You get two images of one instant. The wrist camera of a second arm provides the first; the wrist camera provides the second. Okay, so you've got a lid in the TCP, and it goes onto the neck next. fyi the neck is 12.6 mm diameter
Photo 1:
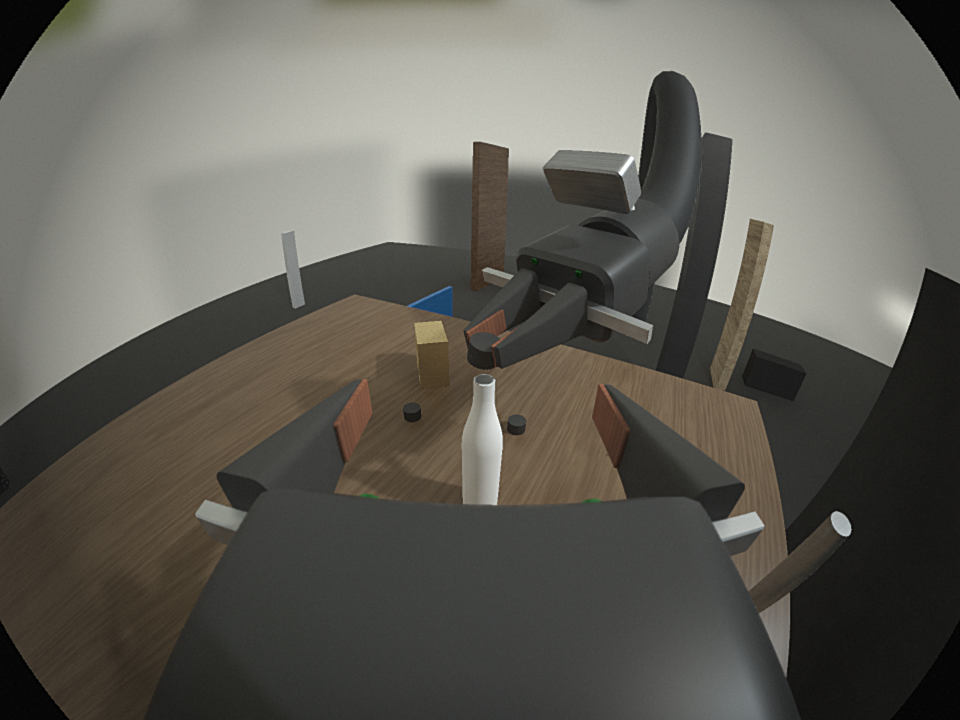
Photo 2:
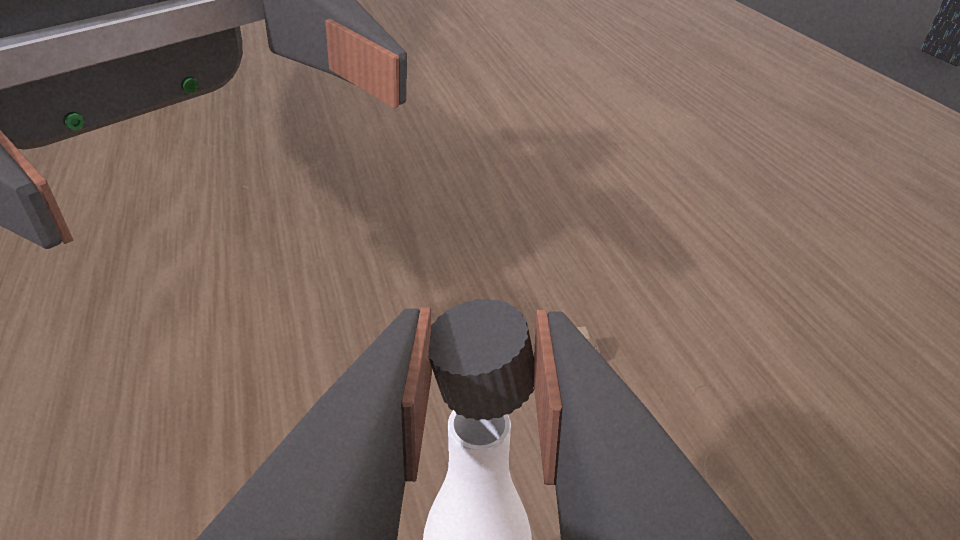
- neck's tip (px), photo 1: (484, 379)
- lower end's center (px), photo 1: (482, 359)
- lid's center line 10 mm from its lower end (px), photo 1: (485, 344)
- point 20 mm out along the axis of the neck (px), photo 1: (485, 349)
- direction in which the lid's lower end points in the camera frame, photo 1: [-0.15, 0.78, 0.61]
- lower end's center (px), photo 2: (488, 379)
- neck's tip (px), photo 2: (479, 423)
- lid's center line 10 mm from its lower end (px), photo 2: (478, 343)
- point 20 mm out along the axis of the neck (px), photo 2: (480, 354)
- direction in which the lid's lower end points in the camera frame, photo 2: [0.18, 0.75, 0.63]
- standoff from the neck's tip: 13.0 mm
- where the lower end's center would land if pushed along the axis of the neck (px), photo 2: (487, 422)
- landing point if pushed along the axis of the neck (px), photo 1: (482, 378)

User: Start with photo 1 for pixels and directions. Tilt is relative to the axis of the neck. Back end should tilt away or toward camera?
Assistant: away

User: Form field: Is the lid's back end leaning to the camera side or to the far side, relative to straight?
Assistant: The back end leans 8° to the camera side.

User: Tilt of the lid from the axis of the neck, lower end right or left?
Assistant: left

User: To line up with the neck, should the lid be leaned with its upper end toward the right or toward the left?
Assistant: Its upper end should be leaned toward the left.

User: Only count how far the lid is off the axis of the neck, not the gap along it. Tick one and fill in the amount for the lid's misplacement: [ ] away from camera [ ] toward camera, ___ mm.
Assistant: Away from camera, 0.9 mm

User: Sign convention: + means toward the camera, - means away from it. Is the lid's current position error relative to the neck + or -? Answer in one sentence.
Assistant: The error is -.
